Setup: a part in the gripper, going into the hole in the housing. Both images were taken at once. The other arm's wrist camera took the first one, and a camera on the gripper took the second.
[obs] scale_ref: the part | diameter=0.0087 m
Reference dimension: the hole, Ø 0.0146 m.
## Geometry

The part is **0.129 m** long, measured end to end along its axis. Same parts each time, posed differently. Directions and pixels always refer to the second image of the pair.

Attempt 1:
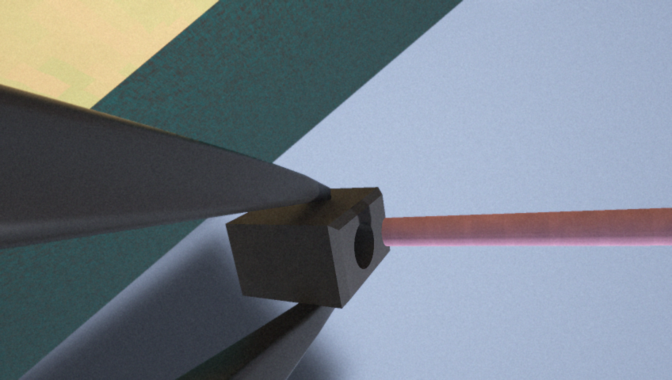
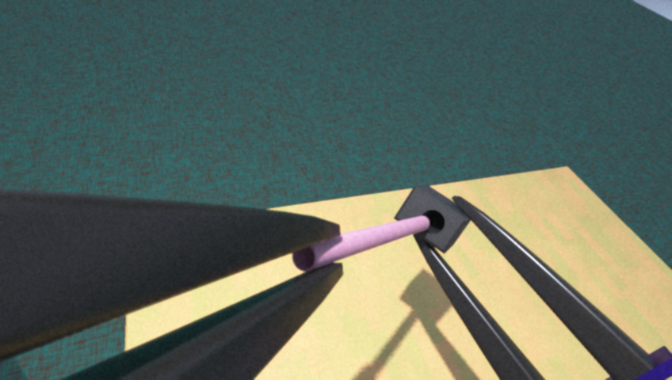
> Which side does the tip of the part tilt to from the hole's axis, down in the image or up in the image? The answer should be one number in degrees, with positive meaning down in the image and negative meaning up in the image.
0.6

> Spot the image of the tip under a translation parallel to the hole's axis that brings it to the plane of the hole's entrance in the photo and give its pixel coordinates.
(424, 222)

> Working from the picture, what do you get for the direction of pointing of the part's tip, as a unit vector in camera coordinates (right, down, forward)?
[0.47, 0.00, 0.88]

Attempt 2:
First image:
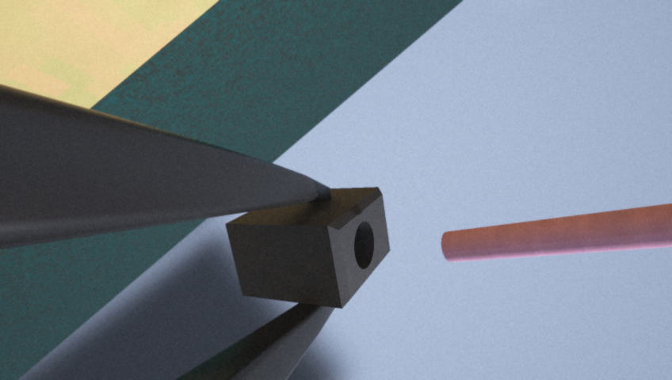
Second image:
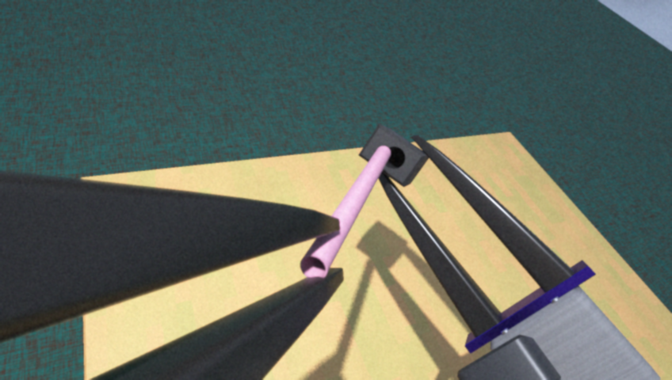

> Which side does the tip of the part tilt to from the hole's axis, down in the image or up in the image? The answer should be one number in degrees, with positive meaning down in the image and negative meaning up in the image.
-16.1

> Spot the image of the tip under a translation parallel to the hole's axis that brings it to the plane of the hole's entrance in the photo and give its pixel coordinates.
(390, 153)

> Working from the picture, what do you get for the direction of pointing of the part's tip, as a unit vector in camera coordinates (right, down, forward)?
[0.27, -0.35, 0.90]

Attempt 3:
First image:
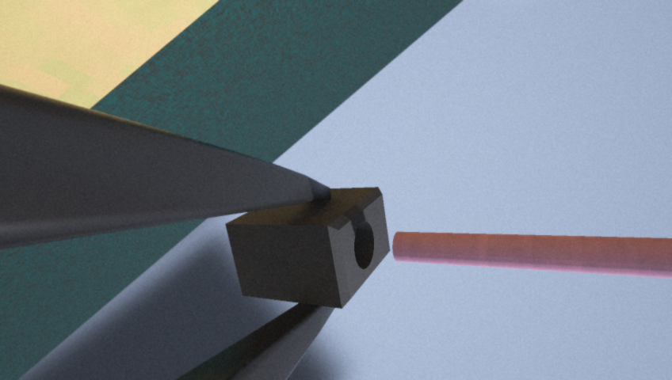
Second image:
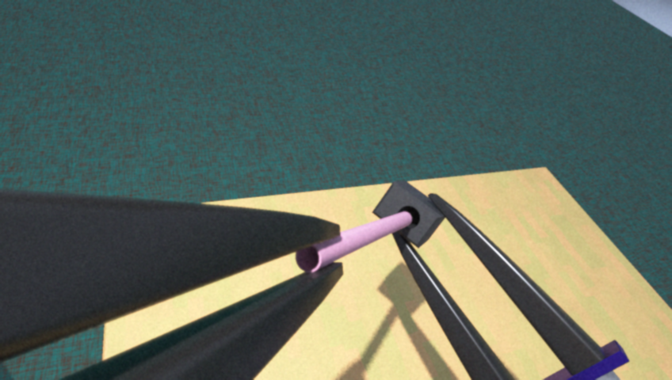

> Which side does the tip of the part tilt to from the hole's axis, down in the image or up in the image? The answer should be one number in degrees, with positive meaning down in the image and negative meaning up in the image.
0.0

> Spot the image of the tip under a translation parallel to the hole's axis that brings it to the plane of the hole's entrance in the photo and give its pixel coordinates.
(408, 217)

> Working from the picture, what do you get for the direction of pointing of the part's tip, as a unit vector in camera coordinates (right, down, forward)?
[0.38, -0.02, 0.92]
